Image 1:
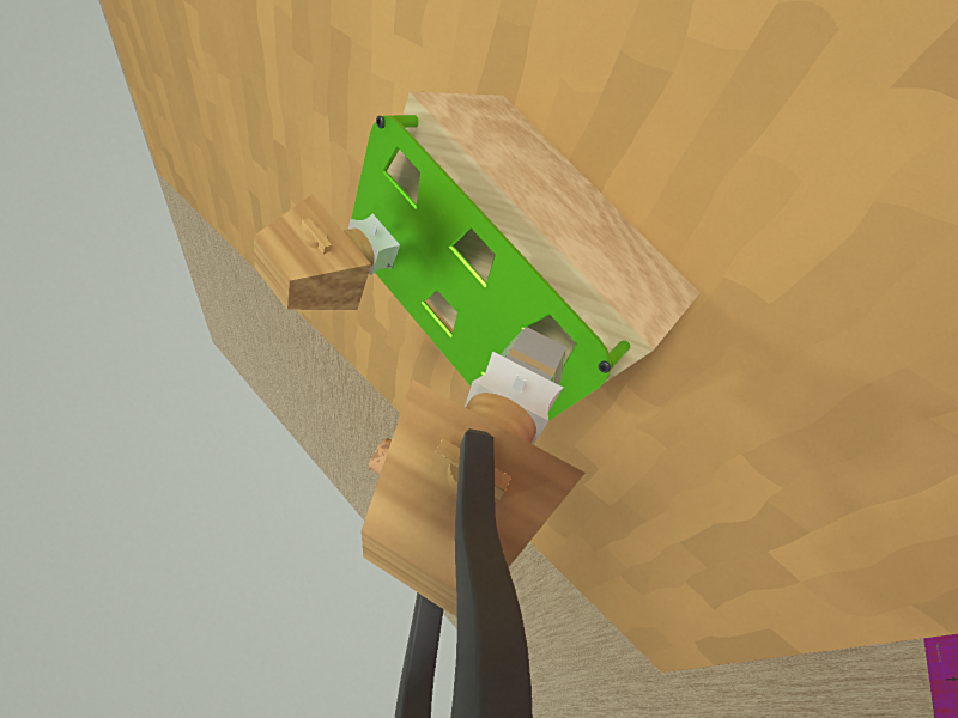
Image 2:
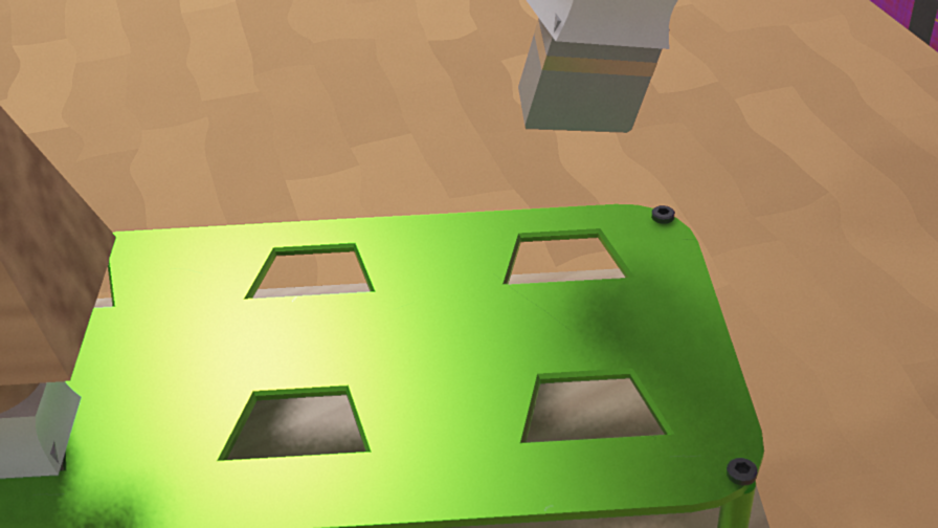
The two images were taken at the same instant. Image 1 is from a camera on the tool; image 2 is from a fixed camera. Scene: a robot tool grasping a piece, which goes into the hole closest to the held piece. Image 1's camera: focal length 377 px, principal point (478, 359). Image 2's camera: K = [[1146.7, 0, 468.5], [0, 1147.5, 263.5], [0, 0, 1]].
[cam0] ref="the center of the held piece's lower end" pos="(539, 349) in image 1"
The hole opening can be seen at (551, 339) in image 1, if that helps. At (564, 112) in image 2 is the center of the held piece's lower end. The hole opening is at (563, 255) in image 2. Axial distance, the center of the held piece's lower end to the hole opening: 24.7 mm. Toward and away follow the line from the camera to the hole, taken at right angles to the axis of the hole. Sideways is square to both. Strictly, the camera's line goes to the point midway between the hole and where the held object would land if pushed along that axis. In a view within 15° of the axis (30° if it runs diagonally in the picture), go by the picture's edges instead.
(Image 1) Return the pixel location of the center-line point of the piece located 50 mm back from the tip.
(476, 464)

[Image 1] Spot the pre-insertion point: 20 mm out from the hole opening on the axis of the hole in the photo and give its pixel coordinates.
(524, 360)

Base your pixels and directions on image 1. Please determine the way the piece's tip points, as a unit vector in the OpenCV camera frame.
[0.43, -0.61, 0.66]

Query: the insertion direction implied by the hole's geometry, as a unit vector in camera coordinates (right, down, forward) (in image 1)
[0.63, -0.43, 0.64]

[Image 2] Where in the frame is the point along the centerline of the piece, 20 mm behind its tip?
(595, 19)

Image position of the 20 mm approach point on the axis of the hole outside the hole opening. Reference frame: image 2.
(565, 170)

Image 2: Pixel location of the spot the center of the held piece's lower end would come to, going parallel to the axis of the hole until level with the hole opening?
(562, 215)

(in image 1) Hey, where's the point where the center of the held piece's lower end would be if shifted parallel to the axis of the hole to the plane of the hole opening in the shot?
(573, 323)

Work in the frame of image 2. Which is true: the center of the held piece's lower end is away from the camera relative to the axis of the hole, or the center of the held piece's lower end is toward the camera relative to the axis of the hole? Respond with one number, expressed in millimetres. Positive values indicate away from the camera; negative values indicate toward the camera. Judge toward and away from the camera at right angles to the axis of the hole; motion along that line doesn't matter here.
13.3

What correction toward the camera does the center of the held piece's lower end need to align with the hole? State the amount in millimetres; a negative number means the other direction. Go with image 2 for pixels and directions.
13.3

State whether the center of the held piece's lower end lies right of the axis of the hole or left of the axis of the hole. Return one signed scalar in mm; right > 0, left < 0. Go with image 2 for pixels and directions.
-0.4

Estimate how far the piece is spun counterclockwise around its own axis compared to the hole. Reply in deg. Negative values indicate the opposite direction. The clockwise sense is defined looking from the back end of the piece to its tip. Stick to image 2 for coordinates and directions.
15

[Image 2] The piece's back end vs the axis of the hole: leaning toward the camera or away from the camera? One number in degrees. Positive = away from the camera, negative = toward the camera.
2

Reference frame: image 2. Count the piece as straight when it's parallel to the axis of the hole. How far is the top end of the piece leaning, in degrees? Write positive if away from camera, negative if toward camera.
+2°

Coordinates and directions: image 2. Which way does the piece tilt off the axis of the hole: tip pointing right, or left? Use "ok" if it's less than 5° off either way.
left

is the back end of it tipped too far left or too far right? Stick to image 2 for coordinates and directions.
right

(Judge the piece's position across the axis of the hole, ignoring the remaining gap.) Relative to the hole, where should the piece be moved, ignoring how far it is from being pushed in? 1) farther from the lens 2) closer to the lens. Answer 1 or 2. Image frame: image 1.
1
